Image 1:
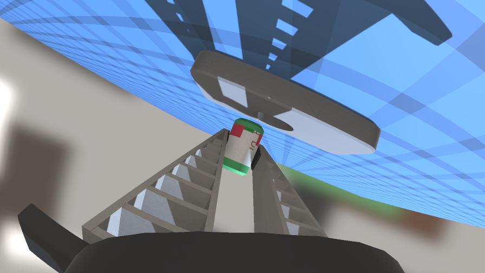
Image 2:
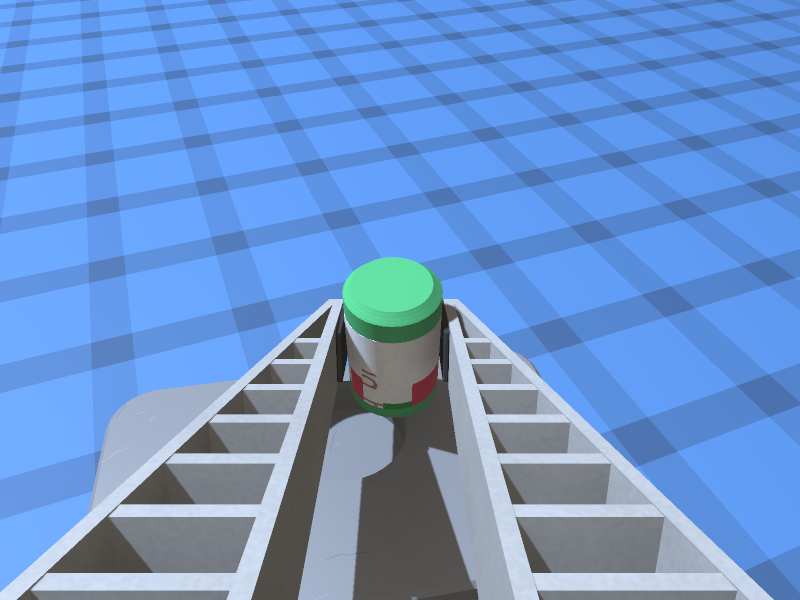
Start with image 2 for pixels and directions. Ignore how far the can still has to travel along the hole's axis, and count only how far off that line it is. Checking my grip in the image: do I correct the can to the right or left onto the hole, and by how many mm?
Left, 11.9 mm

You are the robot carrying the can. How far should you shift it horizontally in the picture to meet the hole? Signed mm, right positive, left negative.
-11.9 mm

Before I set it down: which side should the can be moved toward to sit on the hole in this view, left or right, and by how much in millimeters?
Left, 11.9 millimeters

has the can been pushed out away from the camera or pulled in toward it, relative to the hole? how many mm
pushed out away from the camera, 6.7 mm

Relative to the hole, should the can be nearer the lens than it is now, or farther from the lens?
Nearer

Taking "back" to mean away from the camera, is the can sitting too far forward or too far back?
too far back

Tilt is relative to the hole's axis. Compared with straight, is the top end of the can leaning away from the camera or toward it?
Toward

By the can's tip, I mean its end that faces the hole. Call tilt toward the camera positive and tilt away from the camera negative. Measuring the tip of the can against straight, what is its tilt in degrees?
-3°
